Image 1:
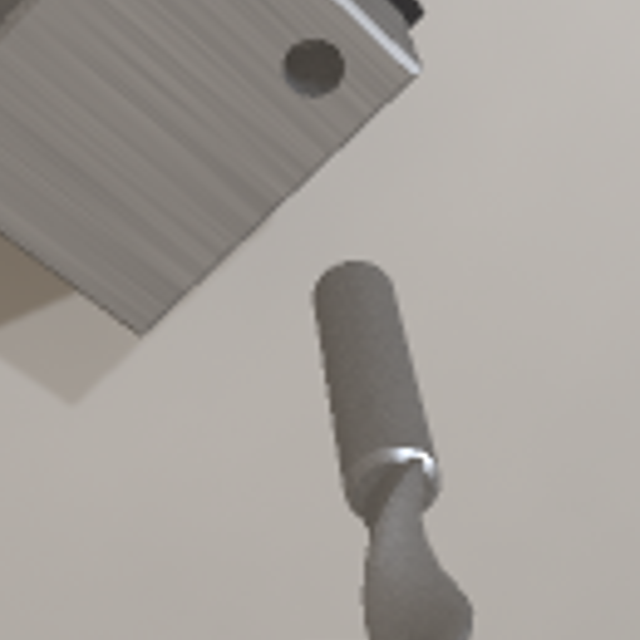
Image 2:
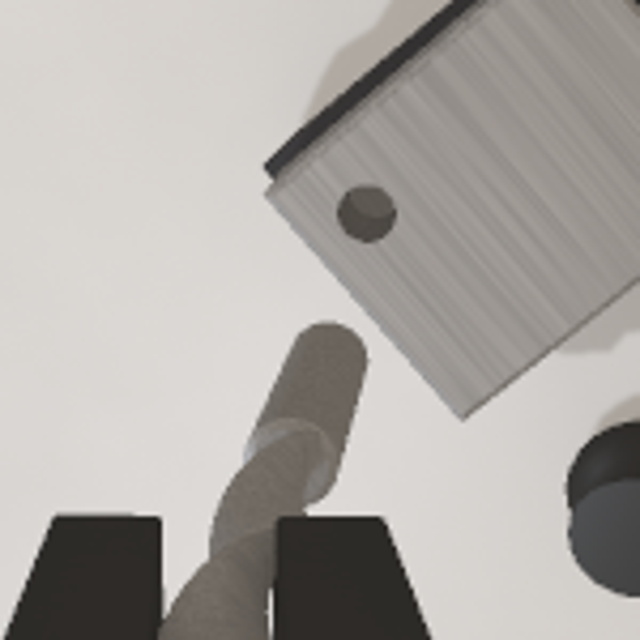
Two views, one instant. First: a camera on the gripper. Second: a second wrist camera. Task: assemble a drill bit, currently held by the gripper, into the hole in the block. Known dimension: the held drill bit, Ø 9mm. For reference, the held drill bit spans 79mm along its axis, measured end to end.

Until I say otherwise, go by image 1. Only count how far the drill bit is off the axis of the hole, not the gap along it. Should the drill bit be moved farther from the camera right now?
Yes
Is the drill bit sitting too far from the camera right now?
No
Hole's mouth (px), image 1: [313, 68]
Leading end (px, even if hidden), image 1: [352, 292]
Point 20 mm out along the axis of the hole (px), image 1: [325, 123]
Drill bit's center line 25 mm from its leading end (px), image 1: [380, 425]
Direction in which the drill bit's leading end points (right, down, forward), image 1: [-0.15, -0.57, 0.81]
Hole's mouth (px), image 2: [366, 213]
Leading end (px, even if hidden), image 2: [329, 357]
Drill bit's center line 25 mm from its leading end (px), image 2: [303, 430]
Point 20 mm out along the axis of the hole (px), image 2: [355, 241]
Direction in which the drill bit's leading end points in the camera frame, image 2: [0.19, -0.22, 0.96]
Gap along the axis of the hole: 69.7 mm
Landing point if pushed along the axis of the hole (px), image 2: [375, 228]
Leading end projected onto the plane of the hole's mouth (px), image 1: [303, 54]
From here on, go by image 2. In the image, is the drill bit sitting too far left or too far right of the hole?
Right
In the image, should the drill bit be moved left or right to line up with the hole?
Left
